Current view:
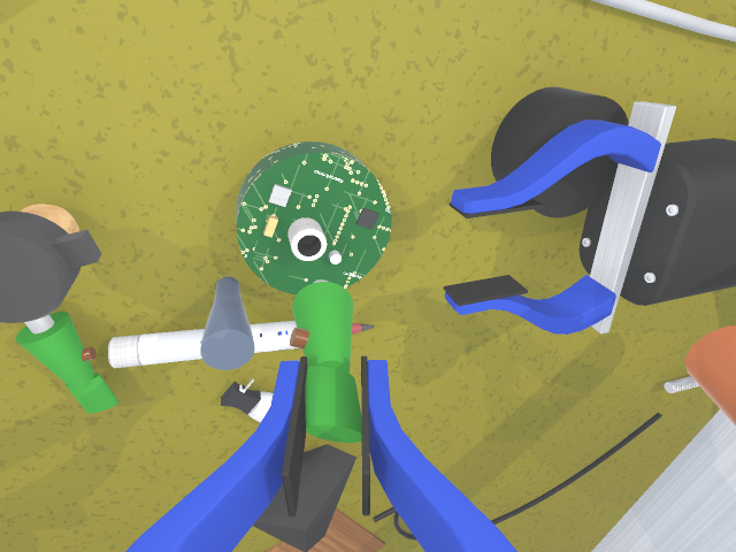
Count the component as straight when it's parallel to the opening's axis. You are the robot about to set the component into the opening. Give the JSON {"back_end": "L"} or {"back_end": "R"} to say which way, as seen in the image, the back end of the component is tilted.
{"back_end": "L"}
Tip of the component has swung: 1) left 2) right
2
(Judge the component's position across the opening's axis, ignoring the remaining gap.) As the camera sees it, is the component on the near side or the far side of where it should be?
the far side
